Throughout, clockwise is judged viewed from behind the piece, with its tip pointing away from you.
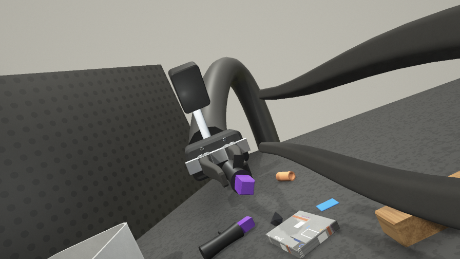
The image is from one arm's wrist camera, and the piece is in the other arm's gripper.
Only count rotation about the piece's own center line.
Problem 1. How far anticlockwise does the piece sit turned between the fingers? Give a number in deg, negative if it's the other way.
26
